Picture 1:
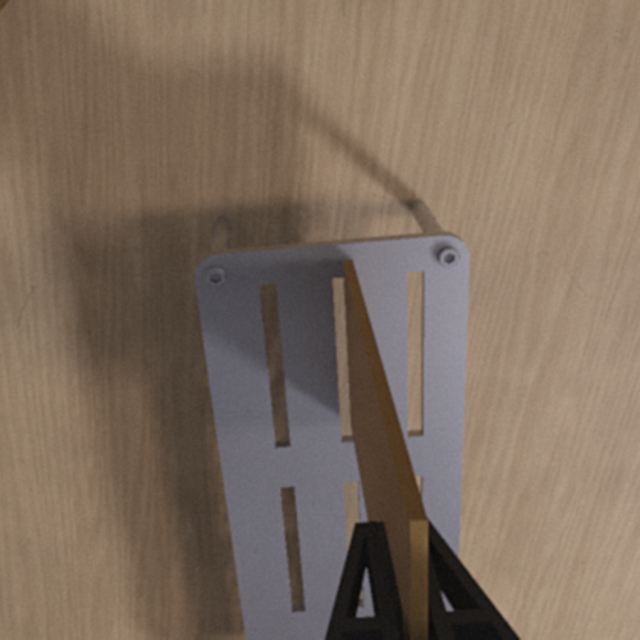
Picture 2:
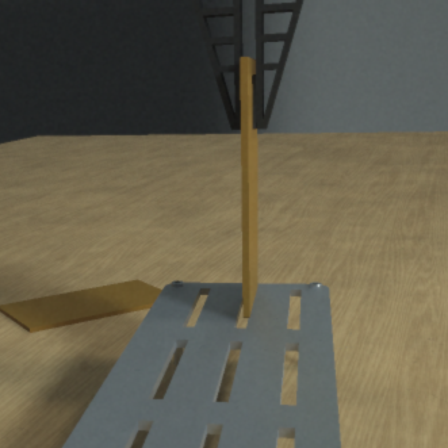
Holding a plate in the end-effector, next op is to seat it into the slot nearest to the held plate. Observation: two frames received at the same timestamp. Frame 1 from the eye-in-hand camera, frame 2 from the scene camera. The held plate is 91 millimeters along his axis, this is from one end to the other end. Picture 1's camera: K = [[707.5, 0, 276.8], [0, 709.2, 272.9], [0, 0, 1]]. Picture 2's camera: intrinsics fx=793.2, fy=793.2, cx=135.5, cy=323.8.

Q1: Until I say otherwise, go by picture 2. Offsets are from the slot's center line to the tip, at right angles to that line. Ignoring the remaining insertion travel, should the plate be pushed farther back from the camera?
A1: No.

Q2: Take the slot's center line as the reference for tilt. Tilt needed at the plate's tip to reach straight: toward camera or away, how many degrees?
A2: Away, 2°

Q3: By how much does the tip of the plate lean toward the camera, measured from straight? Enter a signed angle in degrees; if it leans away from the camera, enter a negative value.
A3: 2°

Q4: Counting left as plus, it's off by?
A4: -2.1 mm

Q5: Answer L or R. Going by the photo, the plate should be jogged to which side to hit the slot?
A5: L
